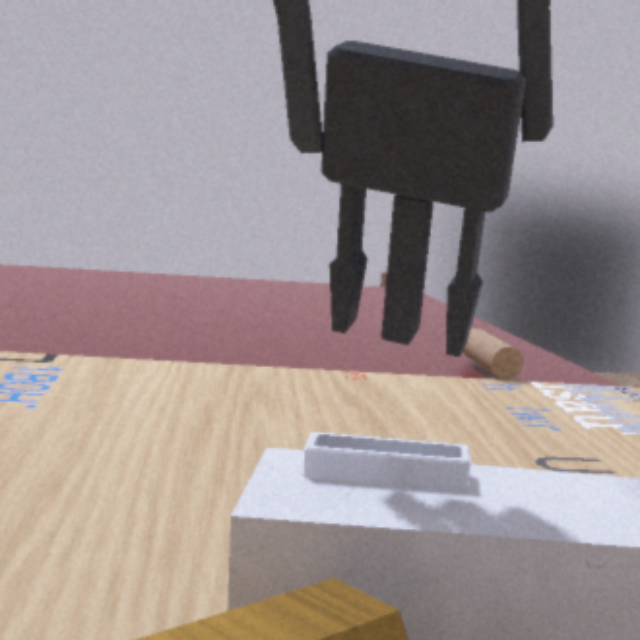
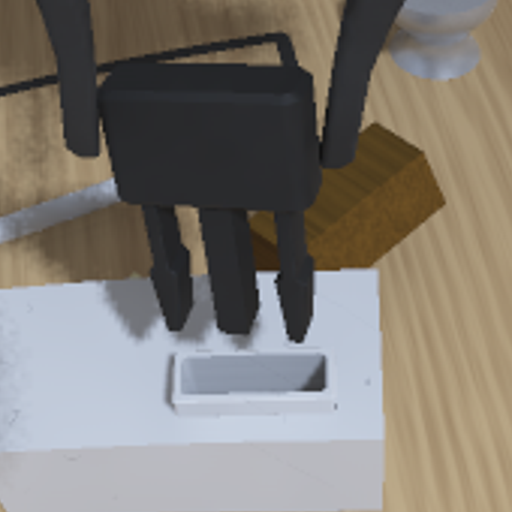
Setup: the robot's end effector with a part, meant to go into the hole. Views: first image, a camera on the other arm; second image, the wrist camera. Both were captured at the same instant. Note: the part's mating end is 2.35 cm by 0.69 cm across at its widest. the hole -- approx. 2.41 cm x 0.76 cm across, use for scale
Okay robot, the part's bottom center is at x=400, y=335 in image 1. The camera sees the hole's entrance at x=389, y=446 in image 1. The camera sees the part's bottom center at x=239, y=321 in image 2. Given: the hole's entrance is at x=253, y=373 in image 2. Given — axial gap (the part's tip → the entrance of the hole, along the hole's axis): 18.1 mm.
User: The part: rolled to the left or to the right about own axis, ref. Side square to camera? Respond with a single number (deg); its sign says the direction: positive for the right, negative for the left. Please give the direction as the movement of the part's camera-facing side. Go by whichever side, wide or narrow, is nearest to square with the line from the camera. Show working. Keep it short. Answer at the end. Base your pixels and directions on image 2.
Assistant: Across its bottom, its midline runs from x=173, y=316 to x=308, y=328
Square to the camera, that would run from x=170, y=331 to x=309, y=312
So it's rolled about 20° to the left
Answer: -20
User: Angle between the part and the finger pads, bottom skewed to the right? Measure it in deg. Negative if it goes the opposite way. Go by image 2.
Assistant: 10
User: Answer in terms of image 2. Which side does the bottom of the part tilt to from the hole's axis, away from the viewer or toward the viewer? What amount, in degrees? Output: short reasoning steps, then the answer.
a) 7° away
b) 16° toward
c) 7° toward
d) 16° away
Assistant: If it were straight, the part would be seen about 35° from end-on
It's seen about 51° from end-on
Its rear end leans 51 - 35 = 16° away from the viewer, so its bottom points toward the viewer
Answer: b
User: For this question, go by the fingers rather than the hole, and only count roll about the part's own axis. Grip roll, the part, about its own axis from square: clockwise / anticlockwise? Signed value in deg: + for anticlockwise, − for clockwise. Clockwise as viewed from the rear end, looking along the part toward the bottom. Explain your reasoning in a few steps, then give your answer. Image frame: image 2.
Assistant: Across its bottom, its midline runs from x=173, y=316 to x=308, y=328
Square in the fingers, that would run from x=170, y=327 to x=310, y=317
So it's rolled about 15° clockwise
Answer: -15
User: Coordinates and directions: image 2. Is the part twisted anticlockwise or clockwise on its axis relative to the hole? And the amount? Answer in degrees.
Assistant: Clockwise, 12°
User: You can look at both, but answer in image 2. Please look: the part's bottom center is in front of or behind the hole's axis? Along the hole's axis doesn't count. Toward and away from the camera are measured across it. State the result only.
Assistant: In front
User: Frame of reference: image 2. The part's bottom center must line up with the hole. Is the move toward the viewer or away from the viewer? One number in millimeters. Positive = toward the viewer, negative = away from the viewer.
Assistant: -1.9
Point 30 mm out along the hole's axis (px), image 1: x=404, y=262
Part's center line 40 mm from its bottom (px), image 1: x=426, y=77
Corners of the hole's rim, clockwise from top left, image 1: x=317, y=433, x=461, y=446, x=463, y=458, x=313, y=446
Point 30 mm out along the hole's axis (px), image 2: x=233, y=264
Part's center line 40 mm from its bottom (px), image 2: x=204, y=93
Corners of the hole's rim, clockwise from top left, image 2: x=181, y=357, x=326, y=352, x=327, y=391, x=179, y=395
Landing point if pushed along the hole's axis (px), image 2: x=251, y=383
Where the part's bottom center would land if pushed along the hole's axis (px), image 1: x=391, y=443
